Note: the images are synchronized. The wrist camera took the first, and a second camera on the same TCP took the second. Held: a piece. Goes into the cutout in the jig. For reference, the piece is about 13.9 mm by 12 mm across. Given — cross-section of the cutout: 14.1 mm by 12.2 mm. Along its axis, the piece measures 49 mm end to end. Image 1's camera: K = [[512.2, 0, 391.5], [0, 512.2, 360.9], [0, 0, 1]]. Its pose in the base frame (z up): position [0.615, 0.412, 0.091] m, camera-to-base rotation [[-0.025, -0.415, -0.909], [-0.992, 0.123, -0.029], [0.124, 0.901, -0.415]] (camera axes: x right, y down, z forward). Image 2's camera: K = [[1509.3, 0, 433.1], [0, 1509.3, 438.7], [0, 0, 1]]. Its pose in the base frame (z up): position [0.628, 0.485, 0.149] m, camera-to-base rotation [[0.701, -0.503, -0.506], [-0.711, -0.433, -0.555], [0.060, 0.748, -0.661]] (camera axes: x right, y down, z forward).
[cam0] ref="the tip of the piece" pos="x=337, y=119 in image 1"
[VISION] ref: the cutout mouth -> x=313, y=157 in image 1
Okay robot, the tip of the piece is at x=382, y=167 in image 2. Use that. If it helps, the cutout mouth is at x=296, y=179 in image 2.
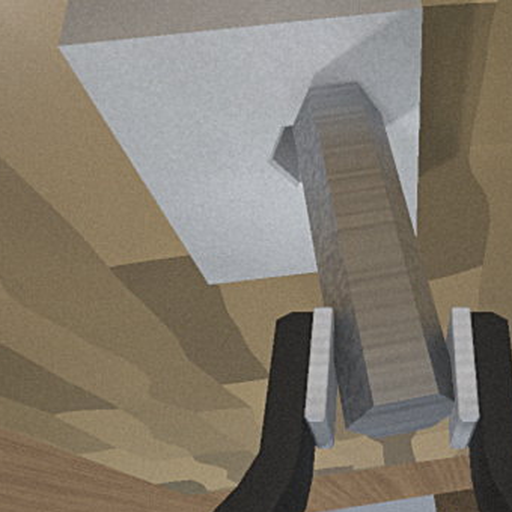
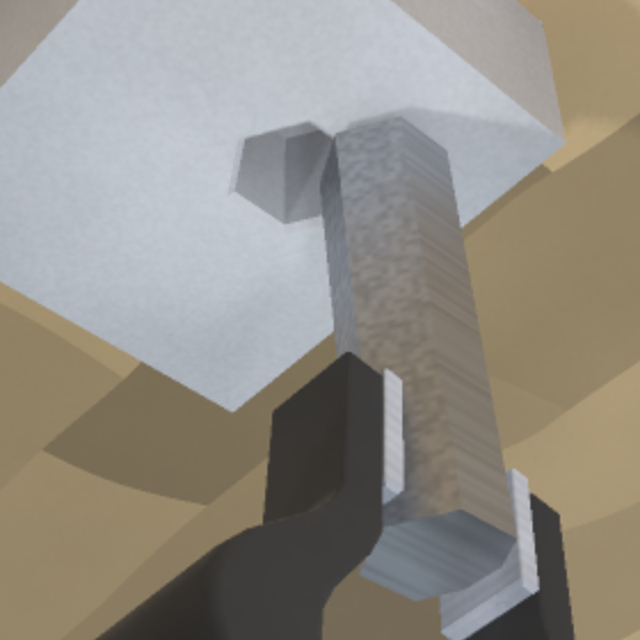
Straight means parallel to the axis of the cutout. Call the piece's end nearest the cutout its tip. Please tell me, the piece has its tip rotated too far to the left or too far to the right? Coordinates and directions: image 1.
Too far to the left.
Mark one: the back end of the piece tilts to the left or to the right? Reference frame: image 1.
right
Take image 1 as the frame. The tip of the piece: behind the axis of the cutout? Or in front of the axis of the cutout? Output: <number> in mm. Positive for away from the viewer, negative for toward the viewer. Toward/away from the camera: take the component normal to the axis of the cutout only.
-8.4
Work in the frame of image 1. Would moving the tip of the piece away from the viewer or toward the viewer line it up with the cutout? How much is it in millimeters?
away, 8.4 mm
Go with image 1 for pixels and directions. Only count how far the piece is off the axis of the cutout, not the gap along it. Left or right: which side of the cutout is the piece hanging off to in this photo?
right
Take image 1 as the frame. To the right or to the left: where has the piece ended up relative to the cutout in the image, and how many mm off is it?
To the right, 4.3 mm
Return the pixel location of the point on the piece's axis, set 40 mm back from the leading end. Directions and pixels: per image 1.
x=389, y=348
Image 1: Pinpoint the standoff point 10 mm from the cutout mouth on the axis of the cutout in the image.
x=317, y=202
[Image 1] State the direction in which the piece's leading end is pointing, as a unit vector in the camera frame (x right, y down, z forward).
[-0.20, -0.89, 0.41]
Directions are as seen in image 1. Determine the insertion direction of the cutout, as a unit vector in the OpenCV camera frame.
[-0.12, -0.90, 0.41]
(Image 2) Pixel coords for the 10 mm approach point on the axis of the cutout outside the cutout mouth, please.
x=296, y=241
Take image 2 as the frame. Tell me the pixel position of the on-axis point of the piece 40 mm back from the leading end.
x=425, y=471
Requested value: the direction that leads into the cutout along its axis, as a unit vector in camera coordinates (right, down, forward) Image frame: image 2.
[-0.06, -0.75, 0.66]
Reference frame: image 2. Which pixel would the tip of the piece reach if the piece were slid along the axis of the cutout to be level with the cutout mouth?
x=382, y=158
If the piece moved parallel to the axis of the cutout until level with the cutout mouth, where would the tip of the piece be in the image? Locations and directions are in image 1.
x=336, y=112
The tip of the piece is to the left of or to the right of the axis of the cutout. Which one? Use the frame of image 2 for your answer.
right
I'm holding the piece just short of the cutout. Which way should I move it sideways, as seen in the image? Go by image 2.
Left.
